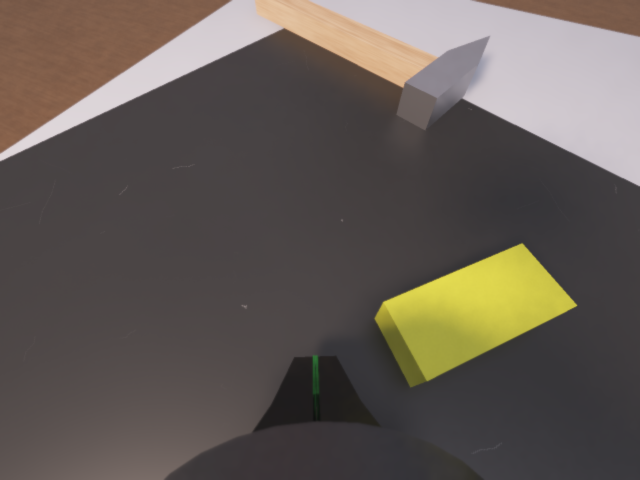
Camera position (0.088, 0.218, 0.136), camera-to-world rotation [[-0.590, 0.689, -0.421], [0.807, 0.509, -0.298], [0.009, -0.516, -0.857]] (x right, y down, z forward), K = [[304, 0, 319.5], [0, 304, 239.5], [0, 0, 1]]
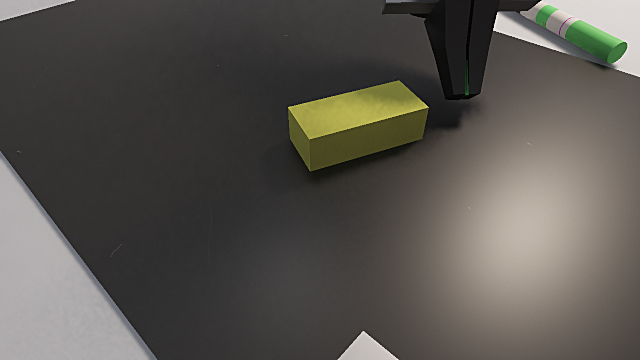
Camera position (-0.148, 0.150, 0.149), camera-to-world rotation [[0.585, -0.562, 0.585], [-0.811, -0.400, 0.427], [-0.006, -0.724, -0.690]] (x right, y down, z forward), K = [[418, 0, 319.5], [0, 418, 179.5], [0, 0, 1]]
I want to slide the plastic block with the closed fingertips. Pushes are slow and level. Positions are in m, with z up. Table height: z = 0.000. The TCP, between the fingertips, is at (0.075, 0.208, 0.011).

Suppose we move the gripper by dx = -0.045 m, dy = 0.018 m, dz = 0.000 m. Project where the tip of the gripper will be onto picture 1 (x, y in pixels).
(412, 308)

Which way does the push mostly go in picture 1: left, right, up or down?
right

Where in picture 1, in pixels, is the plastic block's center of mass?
(468, 312)

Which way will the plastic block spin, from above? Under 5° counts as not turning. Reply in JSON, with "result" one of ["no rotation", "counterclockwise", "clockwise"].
{"result": "clockwise"}
